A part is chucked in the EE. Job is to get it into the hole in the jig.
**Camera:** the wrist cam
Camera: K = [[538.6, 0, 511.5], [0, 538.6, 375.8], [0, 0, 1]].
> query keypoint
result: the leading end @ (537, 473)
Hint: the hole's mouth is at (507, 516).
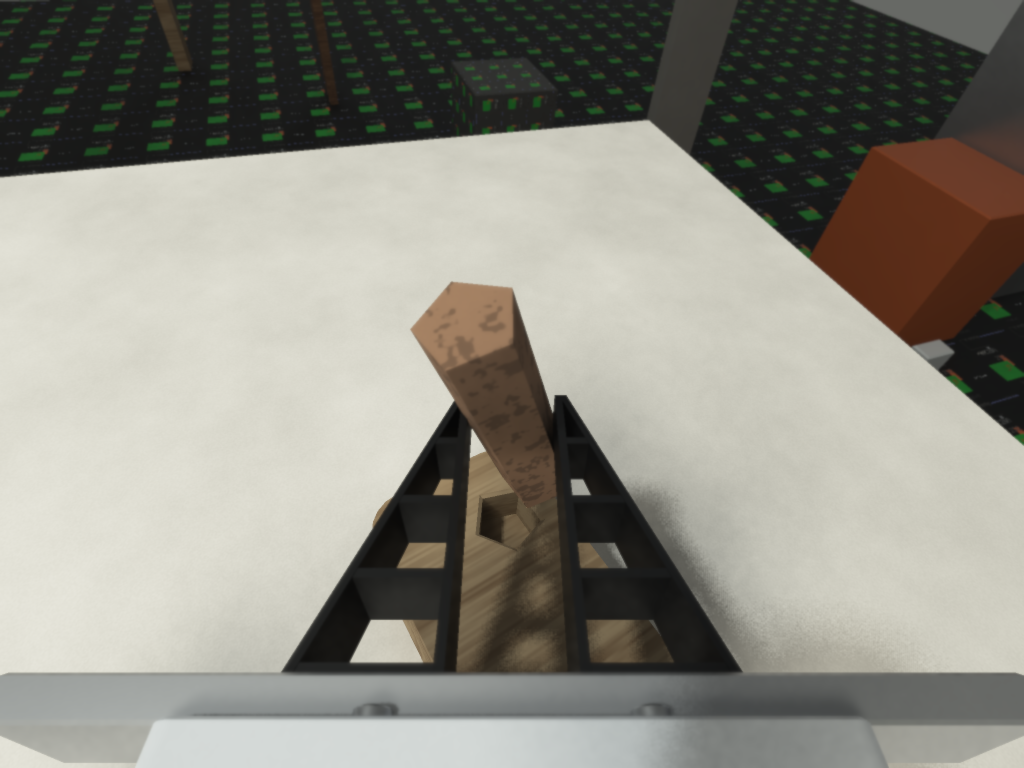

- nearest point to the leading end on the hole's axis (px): (512, 476)
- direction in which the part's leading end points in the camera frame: [0.21, 0.52, 0.83]
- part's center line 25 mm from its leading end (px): (517, 432)
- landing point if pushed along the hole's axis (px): (530, 514)

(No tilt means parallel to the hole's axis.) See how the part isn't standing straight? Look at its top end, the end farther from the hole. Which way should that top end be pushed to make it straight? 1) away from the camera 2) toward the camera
1

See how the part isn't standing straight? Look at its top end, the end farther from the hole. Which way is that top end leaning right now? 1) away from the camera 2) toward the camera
2

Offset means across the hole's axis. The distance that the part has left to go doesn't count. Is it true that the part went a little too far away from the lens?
Yes

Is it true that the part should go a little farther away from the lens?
No
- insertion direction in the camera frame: [-0.06, 0.67, 0.74]
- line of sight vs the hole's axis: 28°

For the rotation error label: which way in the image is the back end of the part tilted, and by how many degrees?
Left, 14°

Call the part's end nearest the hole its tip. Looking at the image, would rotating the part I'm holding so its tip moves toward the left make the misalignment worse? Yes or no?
No
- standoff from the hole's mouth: 21.5 mm
